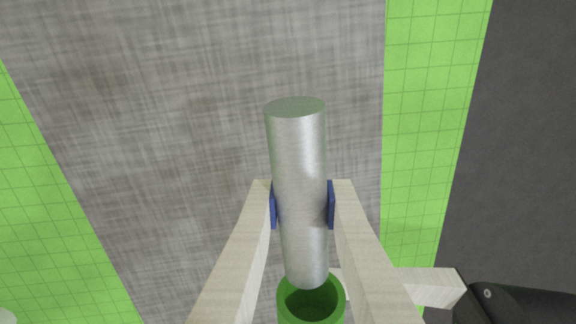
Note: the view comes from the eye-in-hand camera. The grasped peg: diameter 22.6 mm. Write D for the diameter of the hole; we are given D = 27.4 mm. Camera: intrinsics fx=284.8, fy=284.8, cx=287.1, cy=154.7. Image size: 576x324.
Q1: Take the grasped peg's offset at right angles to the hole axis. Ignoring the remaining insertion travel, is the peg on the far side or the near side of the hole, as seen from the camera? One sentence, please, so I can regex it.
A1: It is on the far side.

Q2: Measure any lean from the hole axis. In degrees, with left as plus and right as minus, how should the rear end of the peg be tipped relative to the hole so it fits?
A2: -4°

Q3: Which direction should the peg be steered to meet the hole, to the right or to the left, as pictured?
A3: It should be steered to the right.

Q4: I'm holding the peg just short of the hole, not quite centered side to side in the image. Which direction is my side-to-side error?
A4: Leftward.
